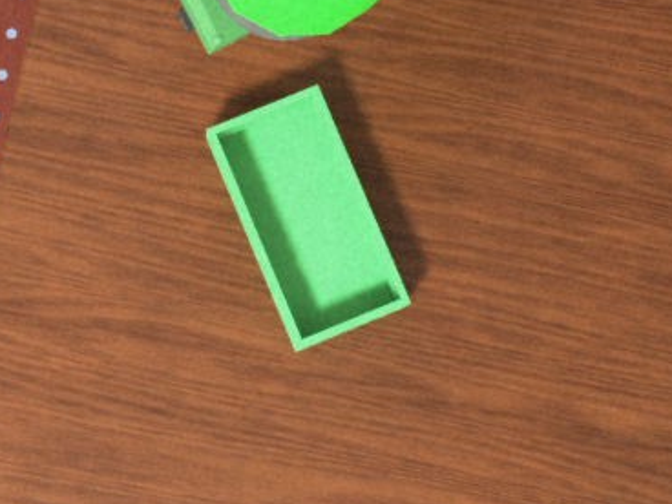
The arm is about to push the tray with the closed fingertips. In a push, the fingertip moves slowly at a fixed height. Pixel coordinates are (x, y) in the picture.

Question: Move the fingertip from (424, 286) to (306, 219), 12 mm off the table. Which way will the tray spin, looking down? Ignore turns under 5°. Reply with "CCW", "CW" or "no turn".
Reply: CW
